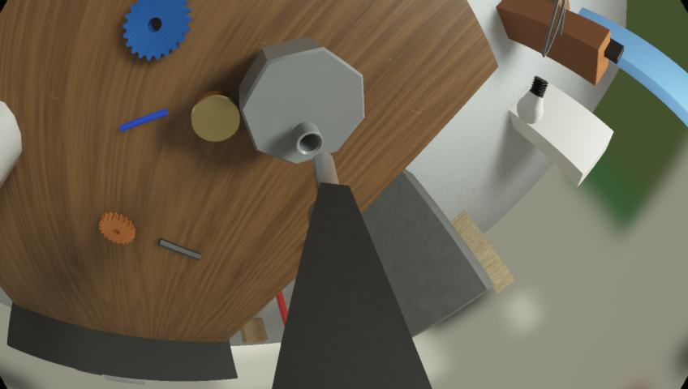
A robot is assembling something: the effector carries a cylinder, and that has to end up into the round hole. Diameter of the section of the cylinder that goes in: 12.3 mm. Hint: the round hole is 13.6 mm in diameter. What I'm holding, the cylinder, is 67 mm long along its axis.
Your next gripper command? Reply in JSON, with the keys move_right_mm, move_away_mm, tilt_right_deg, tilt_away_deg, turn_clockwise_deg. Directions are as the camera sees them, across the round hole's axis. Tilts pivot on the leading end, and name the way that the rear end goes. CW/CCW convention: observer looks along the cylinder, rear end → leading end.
{"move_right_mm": -2.7, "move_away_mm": 2.8, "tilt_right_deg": 10, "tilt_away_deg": 6, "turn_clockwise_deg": 0}

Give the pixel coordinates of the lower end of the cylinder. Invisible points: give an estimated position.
(322, 160)

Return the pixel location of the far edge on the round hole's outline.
(313, 151)

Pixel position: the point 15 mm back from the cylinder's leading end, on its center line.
(325, 177)

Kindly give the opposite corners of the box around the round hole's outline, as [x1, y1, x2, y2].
[299, 135, 319, 152]

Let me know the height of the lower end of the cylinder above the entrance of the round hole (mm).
23.9 mm

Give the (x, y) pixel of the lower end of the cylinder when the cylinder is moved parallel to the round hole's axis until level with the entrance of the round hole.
(312, 139)

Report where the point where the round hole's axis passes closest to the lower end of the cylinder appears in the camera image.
(320, 166)

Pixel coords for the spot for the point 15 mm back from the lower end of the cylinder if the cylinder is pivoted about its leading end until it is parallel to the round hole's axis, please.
(331, 177)

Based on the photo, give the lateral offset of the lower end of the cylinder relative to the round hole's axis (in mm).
3.9 mm

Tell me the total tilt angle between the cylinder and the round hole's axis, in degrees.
12°
